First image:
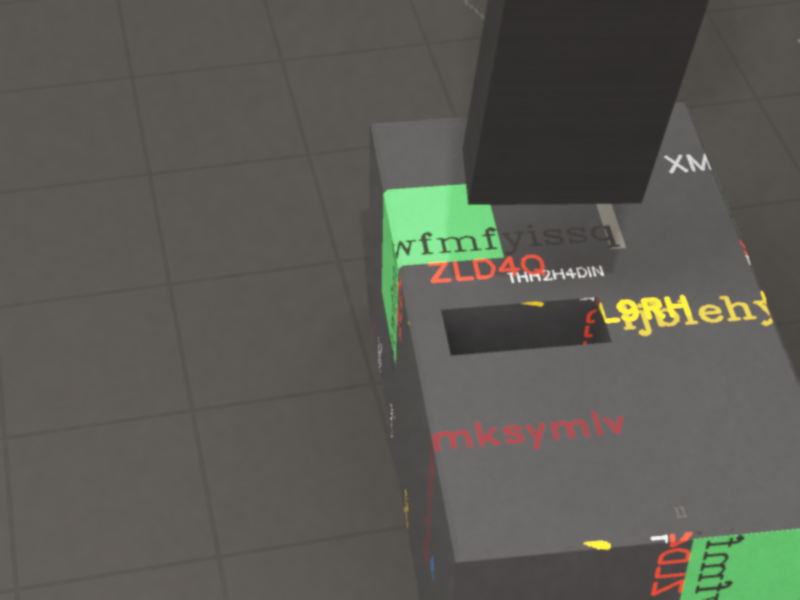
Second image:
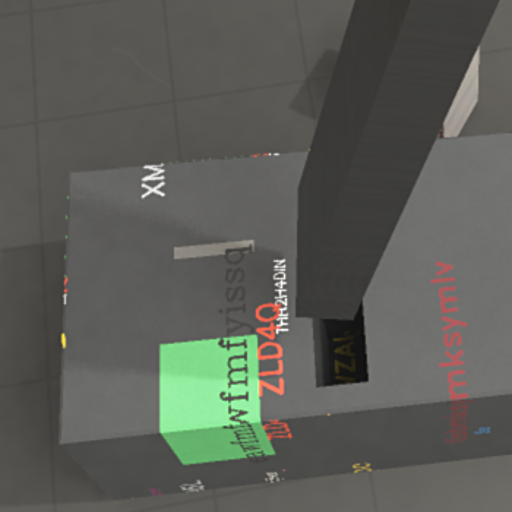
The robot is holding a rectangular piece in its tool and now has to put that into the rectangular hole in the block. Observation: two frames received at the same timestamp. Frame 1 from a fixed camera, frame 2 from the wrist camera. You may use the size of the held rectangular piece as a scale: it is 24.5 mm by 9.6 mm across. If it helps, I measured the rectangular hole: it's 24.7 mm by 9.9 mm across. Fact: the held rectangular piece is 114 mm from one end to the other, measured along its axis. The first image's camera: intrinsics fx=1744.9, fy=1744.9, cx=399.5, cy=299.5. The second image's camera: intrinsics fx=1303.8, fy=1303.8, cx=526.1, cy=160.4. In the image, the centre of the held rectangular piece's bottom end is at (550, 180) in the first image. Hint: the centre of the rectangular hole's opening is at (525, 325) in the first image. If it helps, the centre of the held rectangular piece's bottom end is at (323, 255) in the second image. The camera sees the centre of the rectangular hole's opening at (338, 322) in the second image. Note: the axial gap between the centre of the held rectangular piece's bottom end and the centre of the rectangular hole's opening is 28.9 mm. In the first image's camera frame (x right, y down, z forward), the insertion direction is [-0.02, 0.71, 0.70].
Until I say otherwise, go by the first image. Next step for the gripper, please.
Swing the rectangular piece's top 4.5° left and 13.7° away from the camera, pivoting on its lower end. Roll it 3.7° counterclockwise, as seen from its top. Shift the rectangular piece 1 mm left. Then guide it straight in.

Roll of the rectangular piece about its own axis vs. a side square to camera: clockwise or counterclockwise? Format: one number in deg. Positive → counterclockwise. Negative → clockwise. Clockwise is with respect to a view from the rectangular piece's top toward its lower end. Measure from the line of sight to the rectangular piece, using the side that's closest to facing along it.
+17.3

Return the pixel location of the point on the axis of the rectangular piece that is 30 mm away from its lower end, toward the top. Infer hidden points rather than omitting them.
(584, 44)

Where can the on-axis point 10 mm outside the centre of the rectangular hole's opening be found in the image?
(530, 278)

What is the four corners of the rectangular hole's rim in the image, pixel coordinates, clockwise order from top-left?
(440, 309), (598, 297), (611, 342), (450, 355)

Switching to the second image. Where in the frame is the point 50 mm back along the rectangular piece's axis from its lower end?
(380, 103)

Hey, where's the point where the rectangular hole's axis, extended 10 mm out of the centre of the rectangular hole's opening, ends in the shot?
(334, 303)

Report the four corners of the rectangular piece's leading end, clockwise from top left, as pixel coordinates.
(303, 197), (344, 200), (344, 315), (301, 313)

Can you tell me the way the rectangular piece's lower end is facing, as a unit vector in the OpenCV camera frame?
[-0.29, 0.49, 0.82]

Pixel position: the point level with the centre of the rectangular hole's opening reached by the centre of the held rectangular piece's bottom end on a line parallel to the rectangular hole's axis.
(337, 316)

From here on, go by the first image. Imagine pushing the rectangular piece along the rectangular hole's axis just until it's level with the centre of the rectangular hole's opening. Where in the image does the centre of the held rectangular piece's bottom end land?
(534, 324)
